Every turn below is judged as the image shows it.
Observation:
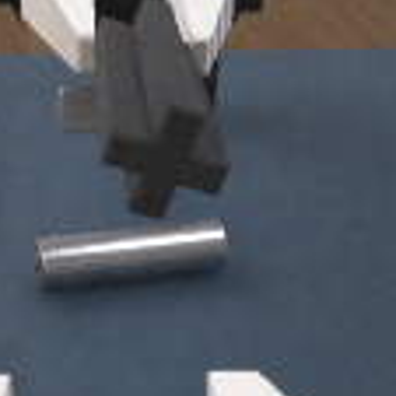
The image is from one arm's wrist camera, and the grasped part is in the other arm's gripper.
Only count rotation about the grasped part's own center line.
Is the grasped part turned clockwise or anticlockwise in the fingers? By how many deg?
16.3 deg clockwise
